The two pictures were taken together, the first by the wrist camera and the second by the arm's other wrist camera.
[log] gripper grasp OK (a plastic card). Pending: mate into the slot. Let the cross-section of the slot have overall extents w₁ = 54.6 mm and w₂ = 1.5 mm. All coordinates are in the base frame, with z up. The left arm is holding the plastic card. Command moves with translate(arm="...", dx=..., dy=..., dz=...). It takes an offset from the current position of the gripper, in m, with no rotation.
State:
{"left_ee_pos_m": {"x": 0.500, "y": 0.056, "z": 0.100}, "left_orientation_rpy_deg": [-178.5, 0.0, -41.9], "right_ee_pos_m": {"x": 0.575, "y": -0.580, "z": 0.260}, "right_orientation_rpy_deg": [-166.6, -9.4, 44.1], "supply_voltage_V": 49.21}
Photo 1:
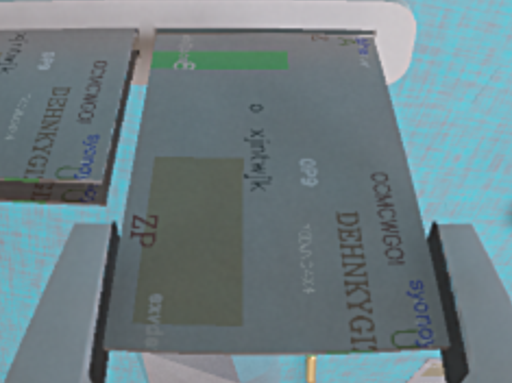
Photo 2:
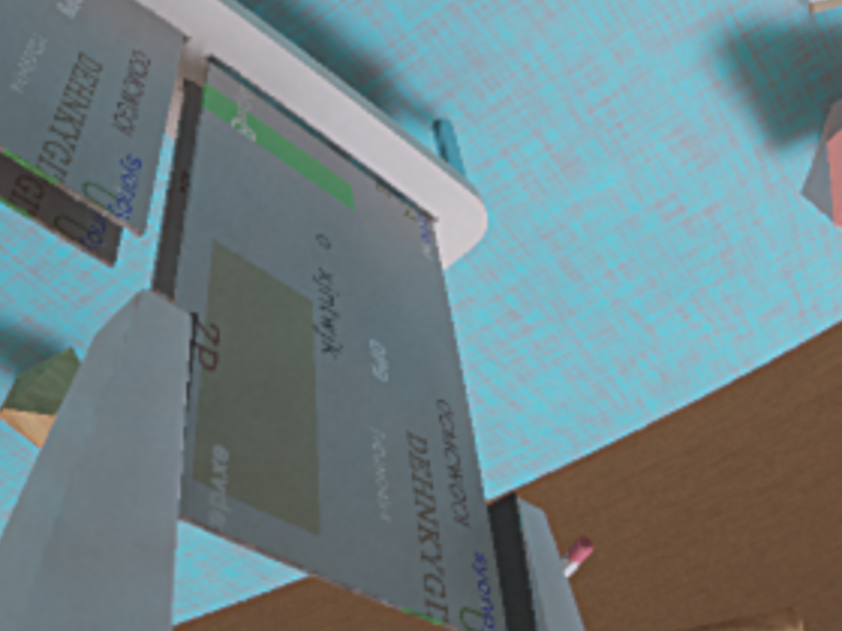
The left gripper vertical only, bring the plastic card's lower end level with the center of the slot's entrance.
translate(arm="left", dx=0.000, dy=0.000, dz=-0.002)
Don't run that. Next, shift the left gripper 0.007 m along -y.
translate(arm="left", dx=0.000, dy=-0.007, dz=0.000)
